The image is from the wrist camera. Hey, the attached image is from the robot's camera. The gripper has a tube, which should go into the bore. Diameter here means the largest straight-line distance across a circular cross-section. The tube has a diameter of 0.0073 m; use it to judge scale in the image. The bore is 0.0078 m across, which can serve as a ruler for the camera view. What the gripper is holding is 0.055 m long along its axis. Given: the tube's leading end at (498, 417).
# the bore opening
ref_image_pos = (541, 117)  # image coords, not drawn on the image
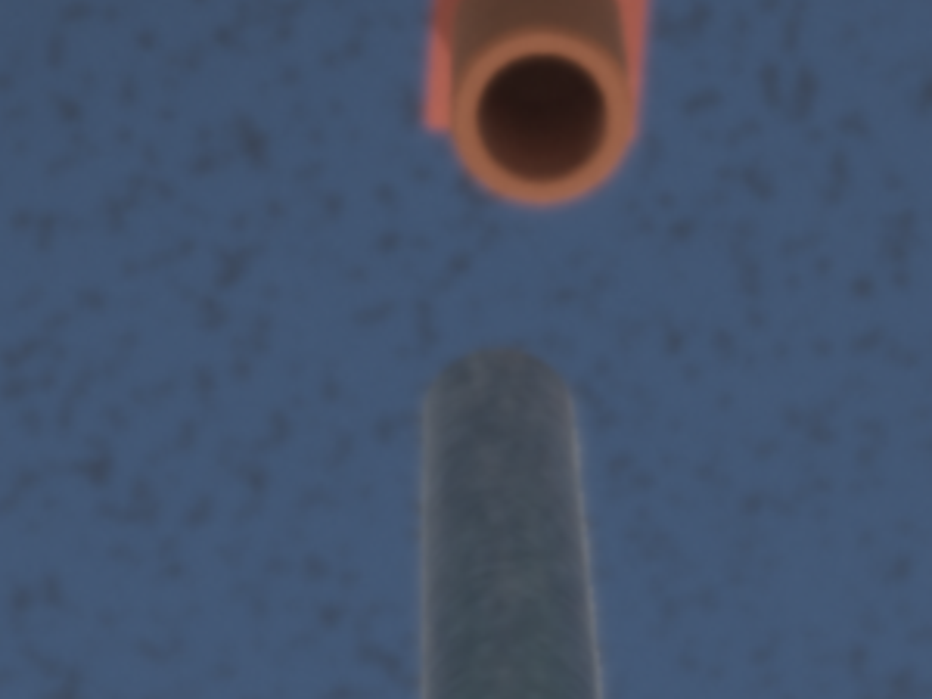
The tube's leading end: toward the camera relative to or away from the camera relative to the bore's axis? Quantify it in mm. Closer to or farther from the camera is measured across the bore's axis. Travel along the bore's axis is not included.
0 mm

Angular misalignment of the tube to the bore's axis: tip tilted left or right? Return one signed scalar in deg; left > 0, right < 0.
1
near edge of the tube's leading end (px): (496, 347)
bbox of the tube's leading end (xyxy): [421, 347, 575, 486]
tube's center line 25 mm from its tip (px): (511, 690)
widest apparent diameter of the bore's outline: 132 px
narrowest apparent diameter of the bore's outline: 126 px
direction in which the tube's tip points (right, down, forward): [0.00, -0.50, 0.86]
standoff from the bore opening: 43 mm
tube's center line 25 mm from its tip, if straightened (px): (499, 678)
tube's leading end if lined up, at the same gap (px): (554, 418)
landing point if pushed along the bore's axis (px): (496, 117)
